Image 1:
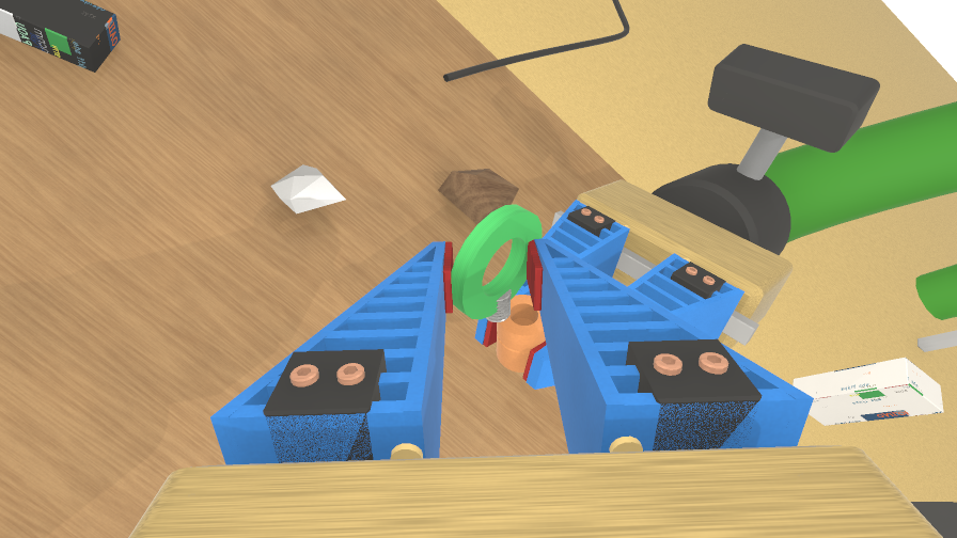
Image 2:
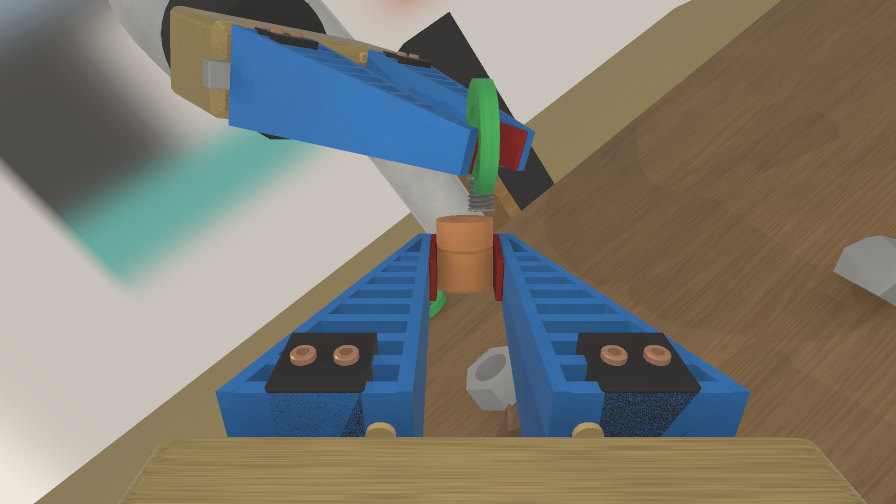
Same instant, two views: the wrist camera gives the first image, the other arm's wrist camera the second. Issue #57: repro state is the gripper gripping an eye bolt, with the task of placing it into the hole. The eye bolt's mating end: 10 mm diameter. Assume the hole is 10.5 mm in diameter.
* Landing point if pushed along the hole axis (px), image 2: (481, 215)
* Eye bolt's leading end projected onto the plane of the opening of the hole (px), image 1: (496, 315)
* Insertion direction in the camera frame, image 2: [0.02, 0.98, 0.21]
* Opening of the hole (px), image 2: (464, 218)
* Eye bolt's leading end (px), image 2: (481, 210)
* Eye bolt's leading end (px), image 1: (496, 312)
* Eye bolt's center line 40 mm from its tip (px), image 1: (498, 227)
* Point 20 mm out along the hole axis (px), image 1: (527, 276)
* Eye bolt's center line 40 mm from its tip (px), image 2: (480, 92)
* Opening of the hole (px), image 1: (523, 314)
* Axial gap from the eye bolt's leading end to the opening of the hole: 1.8 mm

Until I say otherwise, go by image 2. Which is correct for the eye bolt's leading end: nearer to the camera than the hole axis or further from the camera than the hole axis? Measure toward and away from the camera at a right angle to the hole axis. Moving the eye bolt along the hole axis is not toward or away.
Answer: Further

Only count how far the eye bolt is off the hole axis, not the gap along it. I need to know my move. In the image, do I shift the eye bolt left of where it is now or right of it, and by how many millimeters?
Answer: Left of it, 5.9 mm

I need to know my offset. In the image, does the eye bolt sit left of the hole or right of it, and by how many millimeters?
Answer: Right of it, 5.9 mm
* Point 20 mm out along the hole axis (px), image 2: (463, 159)
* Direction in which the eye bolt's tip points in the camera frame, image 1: [0.01, 0.71, 0.70]
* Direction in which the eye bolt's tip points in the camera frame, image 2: [0.02, 0.98, 0.21]
